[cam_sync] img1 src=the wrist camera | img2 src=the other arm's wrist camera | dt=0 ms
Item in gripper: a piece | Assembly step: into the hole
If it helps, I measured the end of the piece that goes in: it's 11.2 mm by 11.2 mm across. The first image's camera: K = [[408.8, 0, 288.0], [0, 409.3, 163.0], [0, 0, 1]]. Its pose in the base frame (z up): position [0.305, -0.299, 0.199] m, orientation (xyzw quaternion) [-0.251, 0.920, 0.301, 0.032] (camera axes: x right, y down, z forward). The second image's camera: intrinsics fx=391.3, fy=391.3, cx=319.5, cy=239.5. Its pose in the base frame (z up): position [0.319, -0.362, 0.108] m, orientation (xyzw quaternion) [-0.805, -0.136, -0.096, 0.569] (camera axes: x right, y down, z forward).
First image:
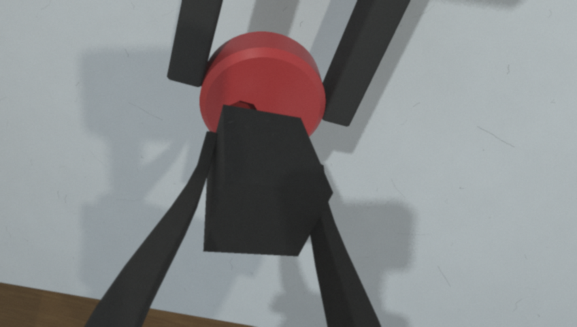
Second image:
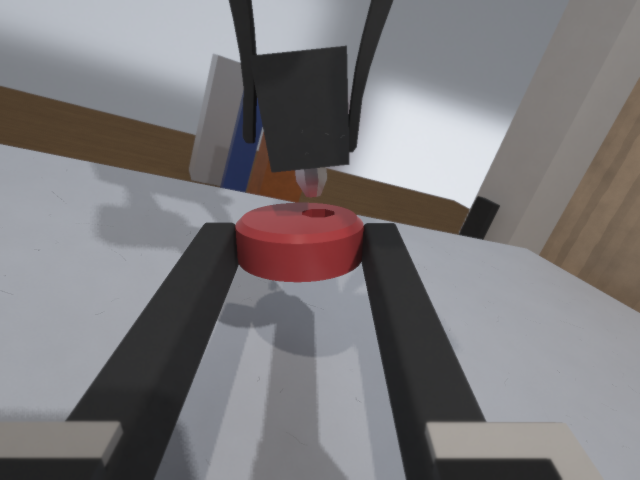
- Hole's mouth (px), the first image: [242, 115]
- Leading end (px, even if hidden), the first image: [249, 120]
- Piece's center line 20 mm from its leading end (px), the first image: [255, 157]
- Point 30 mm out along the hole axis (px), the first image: [241, 167]
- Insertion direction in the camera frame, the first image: [-0.08, -0.65, 0.76]
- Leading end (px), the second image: [313, 195]
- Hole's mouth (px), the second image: [318, 212]
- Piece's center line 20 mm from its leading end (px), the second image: [307, 140]
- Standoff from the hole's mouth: 8 mm
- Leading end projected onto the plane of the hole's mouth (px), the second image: [313, 215]
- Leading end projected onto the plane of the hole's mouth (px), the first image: [249, 108]
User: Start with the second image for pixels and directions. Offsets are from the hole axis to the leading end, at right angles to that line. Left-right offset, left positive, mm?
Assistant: 2 mm
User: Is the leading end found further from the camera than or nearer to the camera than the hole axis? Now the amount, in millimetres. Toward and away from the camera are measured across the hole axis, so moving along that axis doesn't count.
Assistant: 4 mm nearer
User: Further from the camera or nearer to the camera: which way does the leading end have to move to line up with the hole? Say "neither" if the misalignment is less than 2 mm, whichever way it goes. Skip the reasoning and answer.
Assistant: Further
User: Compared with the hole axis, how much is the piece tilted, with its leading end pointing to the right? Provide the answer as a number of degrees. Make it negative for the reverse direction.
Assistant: 5.7
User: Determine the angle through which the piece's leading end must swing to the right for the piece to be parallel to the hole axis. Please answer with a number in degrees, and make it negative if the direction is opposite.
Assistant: -5.7
